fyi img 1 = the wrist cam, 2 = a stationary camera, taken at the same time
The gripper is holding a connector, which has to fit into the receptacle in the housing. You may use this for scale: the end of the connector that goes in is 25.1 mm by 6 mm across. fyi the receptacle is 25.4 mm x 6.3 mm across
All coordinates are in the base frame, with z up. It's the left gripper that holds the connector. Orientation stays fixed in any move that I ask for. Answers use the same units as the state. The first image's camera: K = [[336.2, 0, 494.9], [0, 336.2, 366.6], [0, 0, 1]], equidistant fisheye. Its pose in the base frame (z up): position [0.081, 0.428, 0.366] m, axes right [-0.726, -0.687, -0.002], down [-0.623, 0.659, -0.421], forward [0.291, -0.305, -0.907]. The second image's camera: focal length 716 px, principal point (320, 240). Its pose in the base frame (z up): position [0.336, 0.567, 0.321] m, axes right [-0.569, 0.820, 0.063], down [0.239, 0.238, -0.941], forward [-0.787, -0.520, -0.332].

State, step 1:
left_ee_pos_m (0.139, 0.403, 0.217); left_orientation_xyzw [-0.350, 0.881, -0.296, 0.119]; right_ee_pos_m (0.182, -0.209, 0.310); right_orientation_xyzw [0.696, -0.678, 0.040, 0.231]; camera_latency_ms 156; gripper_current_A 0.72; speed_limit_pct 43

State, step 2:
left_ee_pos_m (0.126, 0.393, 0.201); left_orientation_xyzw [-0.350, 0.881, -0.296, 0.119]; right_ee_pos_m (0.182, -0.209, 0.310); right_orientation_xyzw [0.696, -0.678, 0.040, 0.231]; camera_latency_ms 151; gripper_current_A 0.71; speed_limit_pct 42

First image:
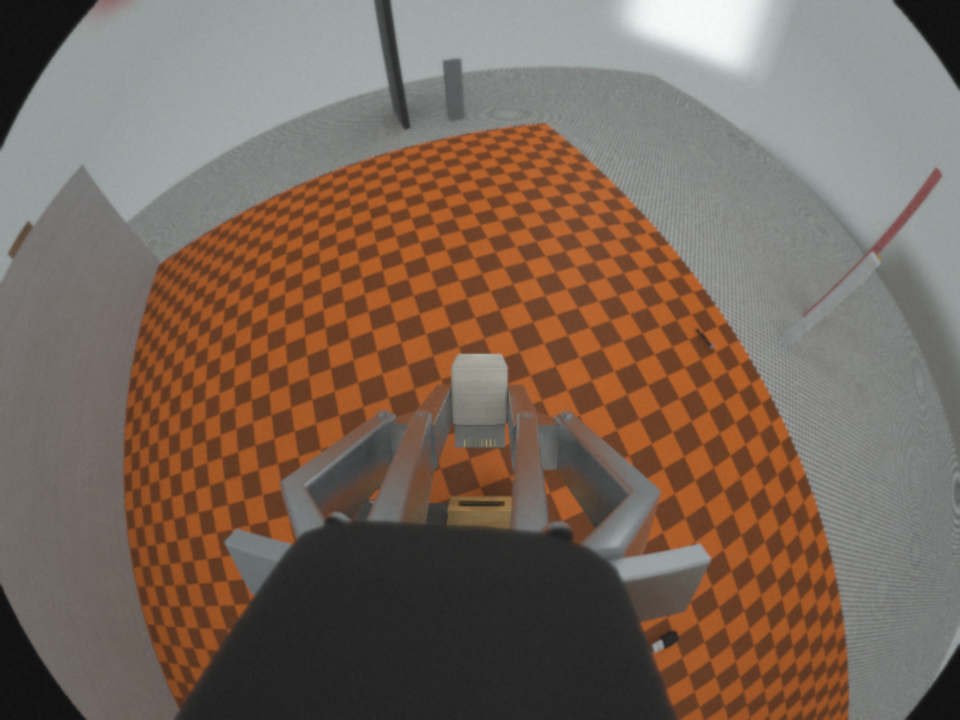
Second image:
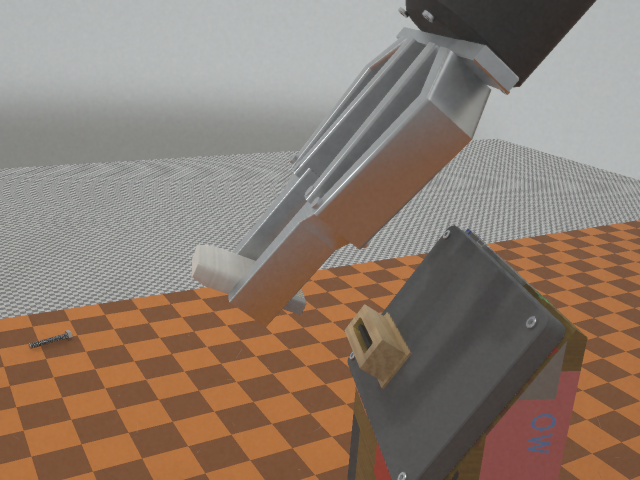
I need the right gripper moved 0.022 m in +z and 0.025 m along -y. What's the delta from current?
(0.000, -0.025, 0.022)
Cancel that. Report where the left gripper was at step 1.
(0.139, 0.403, 0.217)
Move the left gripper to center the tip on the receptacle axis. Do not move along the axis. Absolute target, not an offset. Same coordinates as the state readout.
(0.126, 0.393, 0.201)
